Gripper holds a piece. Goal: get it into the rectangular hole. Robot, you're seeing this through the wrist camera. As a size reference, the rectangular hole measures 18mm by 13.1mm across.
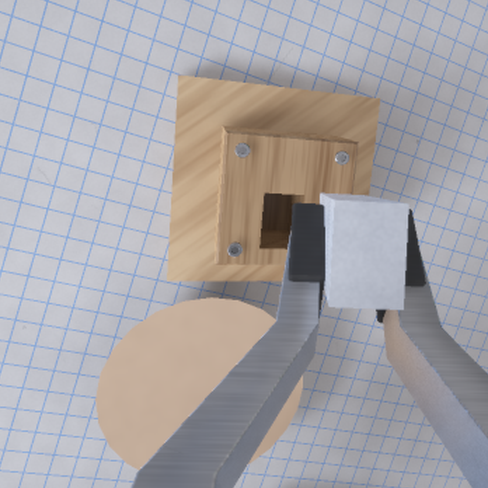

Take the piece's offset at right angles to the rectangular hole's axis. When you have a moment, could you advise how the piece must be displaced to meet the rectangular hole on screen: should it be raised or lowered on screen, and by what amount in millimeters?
Lowered, 4.9 mm

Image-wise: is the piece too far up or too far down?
Too far up

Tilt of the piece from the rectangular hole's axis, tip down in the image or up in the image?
down

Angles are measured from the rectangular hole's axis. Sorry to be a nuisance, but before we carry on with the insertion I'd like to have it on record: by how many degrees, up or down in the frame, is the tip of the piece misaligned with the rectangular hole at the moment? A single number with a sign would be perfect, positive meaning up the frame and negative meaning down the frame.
-10.4°

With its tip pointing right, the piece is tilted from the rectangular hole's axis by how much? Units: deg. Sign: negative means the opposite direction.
11.1

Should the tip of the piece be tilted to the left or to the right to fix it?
The tip should be tilted to the left.

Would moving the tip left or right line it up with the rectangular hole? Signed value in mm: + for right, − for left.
-11.8

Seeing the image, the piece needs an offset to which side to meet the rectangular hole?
The left
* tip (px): (340, 225)
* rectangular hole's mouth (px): (282, 221)
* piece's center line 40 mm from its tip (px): (362, 248)
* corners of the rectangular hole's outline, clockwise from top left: (264, 192), (305, 195), (299, 249), (259, 248)
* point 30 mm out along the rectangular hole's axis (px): (301, 252)
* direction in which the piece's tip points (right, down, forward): [-0.05, 0.02, 1.00]
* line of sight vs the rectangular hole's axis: 17.9°
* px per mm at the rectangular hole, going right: 3.1
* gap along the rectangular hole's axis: 25.1 mm
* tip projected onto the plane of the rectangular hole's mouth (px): (318, 204)
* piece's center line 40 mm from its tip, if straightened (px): (404, 285)
